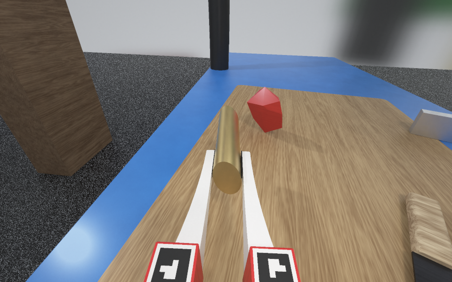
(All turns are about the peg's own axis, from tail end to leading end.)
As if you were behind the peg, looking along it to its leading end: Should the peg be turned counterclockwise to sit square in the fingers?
no
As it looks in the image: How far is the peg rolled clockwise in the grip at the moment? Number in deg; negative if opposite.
-14
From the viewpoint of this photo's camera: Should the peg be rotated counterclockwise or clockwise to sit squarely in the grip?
clockwise
